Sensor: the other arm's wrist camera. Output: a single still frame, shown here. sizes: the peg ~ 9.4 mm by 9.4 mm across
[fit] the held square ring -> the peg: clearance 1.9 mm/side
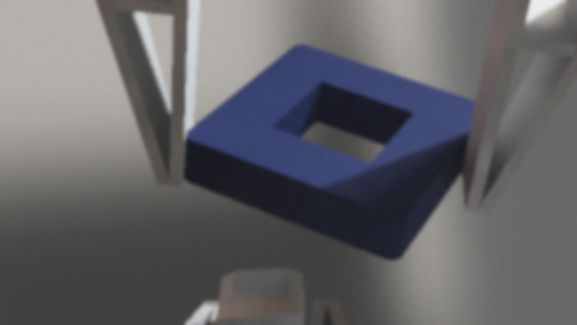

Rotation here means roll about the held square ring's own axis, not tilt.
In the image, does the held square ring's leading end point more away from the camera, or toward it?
Away
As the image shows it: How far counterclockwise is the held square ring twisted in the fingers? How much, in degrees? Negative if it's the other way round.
-25
